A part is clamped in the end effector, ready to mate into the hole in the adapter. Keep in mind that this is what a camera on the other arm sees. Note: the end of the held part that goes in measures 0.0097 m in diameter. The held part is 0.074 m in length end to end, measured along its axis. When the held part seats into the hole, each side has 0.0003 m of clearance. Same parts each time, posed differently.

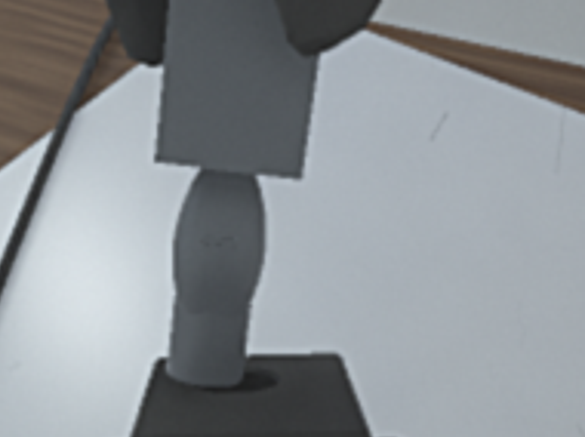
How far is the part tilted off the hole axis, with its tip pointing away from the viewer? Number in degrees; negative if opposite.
0

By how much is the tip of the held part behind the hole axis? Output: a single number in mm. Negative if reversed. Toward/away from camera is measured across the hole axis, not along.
-0.5

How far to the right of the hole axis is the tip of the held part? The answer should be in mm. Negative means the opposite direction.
-4.1

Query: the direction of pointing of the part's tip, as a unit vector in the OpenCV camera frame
[-0.12, 0.95, 0.29]

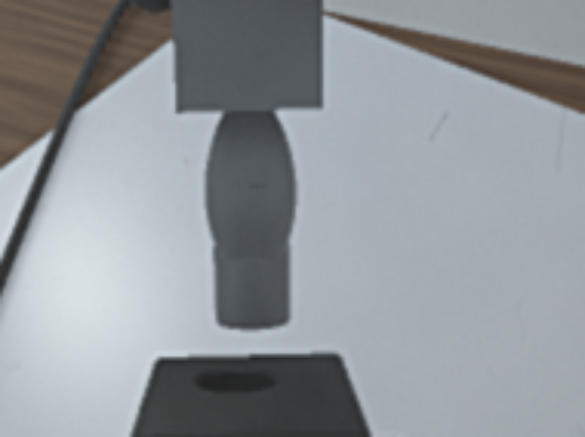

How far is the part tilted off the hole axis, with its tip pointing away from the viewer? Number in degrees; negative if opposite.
0

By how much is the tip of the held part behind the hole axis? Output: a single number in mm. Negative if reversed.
3.0

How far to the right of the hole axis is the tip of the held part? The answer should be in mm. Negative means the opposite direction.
2.3

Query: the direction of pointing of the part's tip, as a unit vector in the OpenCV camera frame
[0.03, 0.96, 0.29]

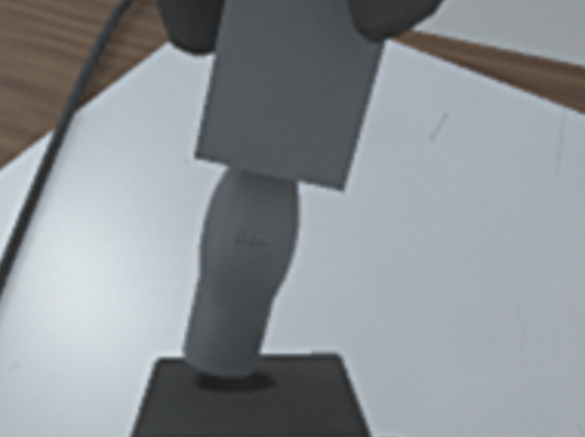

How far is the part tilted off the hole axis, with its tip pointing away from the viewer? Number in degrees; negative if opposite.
9

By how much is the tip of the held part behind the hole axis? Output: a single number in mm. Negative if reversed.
-0.8

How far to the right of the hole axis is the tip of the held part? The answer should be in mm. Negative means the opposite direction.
-2.1

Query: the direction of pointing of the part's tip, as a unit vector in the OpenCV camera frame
[-0.21, 0.88, 0.42]

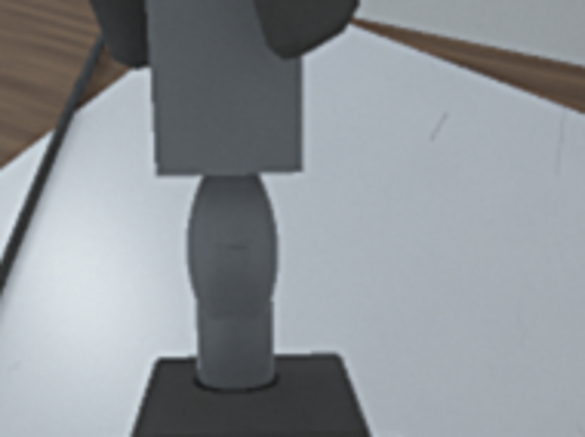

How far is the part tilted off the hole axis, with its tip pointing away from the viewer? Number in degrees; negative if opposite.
0

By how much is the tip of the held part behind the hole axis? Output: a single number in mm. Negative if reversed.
0.0

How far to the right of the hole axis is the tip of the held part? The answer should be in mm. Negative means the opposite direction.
0.0

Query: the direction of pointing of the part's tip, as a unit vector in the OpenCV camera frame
[0.03, 0.96, 0.29]

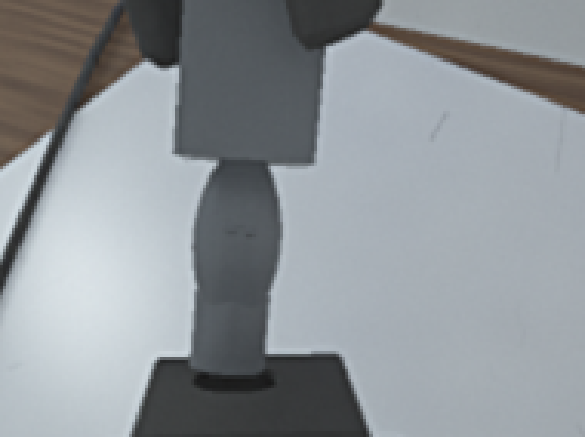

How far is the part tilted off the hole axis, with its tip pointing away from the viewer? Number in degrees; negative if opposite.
-6

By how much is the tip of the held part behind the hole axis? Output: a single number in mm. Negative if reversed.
2.2

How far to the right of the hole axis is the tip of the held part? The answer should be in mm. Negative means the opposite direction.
-1.2

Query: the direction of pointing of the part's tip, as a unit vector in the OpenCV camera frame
[-0.08, 0.98, 0.19]

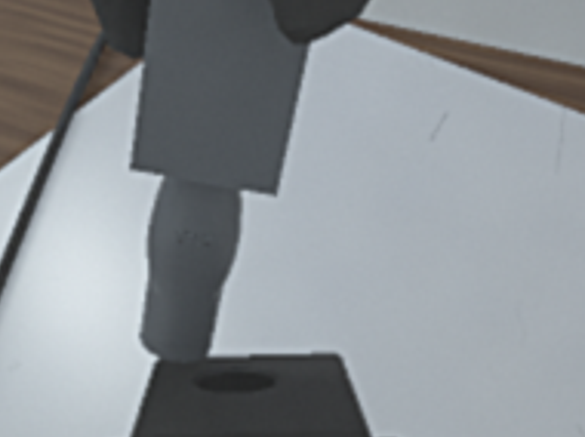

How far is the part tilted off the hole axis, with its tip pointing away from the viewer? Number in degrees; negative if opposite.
16

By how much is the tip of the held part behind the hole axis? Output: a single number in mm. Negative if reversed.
5.6

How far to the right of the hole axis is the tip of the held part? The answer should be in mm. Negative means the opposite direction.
-7.7

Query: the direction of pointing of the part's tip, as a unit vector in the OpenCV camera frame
[-0.17, 0.83, 0.53]
